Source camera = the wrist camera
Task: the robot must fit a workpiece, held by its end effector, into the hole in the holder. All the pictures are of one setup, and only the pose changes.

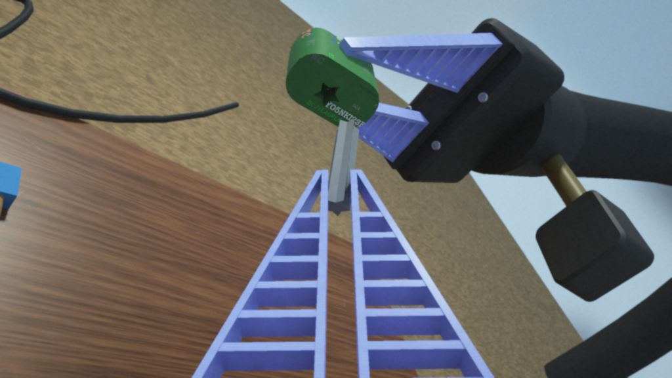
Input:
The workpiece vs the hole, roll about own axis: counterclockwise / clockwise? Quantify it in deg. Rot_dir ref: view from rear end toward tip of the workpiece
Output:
22° counterclockwise
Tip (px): (347,127)

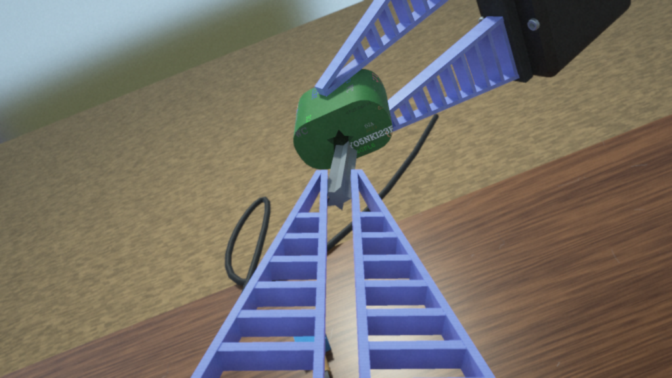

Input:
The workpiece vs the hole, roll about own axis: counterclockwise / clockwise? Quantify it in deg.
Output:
23° clockwise
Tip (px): (345,151)

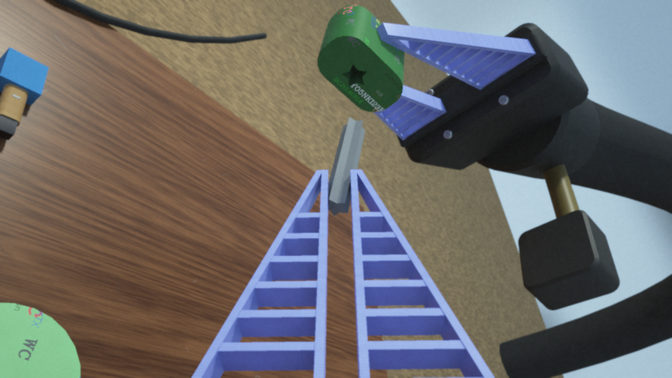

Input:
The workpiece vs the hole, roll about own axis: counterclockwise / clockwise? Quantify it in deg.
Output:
18° counterclockwise
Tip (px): (354,125)

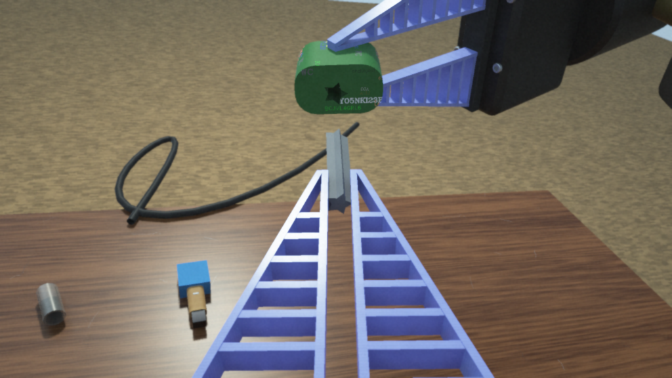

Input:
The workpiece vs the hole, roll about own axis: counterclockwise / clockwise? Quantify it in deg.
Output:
1° clockwise
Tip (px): (335,138)

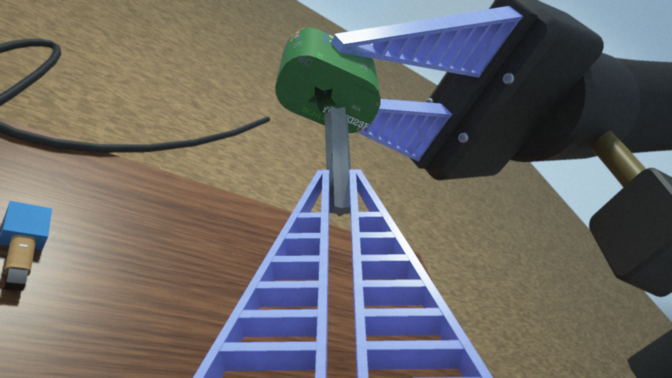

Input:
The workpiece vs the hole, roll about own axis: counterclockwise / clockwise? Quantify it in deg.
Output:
0°
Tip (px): (336,112)

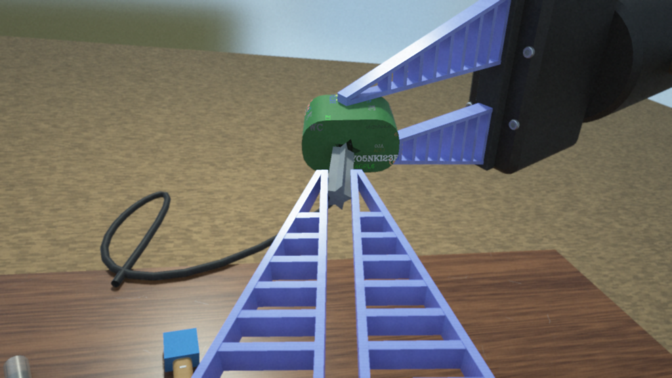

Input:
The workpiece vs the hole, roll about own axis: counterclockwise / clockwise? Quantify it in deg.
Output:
0°
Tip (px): (342,152)

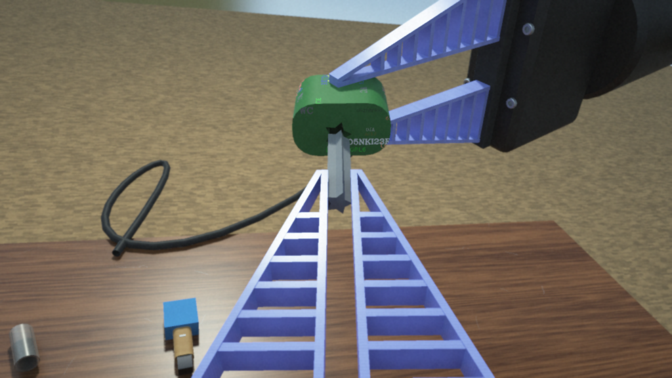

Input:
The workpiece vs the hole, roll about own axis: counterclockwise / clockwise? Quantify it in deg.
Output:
0°
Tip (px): (337,139)

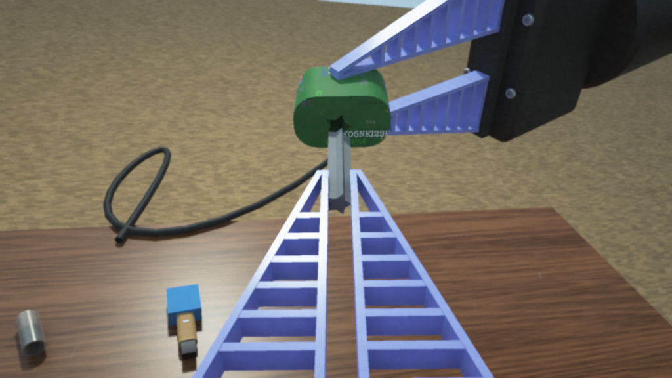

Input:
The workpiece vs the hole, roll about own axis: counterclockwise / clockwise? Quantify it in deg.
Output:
0°
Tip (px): (338,137)
